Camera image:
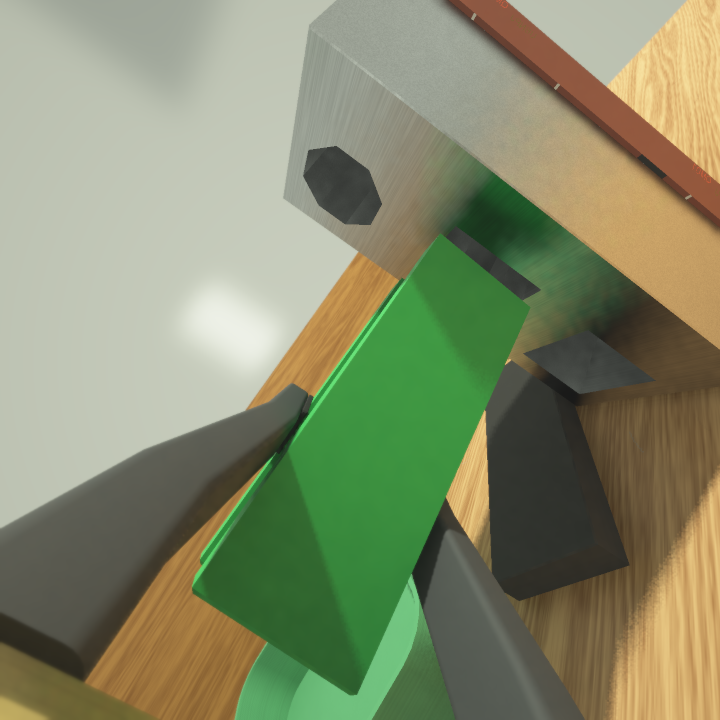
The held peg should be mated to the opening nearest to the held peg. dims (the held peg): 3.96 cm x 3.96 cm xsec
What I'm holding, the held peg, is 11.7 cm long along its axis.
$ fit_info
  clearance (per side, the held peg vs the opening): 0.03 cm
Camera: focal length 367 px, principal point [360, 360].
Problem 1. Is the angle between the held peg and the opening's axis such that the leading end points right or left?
right

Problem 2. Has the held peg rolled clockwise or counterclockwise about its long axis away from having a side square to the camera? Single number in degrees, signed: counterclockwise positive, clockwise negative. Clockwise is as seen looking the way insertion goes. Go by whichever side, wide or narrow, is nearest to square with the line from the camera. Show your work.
Across its leading end, its midline runs from [415, 265] to [491, 326]
Square to the camera, that would run from [410, 272] to [498, 320]
So it's rolled about 14° clockwise
So: -14

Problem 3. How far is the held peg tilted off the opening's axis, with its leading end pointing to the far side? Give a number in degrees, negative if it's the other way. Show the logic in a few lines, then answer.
Leading end at [453, 296]
50 mm back along its center line: [392, 398]
If it were straight, that would be at [395, 406]
The difference has a component of 4.9 px to the near side
At about 0.92 px/mm, that's 4.9 / 0.92 = 5.3 mm
Its tail end leans asin(5.3 / 50) = 6° that way, so its leading end points to the far side
So: 6

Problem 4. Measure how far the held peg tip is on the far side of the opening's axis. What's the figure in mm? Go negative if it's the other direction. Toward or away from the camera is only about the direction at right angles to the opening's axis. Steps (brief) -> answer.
Leading end at [453, 296], opening at [468, 282]
Gap along the axis ≈ 15.6 mm
Pushed straight in, it lands at [469, 267]
Its miss has a component of 13.9 px to the near side
Scale that way ≈ 1.65 px/mm
Offset = 13.9 / 1.65 = 8.4 mm
So: -8.4
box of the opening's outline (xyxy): [413, 229, 533, 322]
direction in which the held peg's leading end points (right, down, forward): [0.51, -0.74, 0.44]
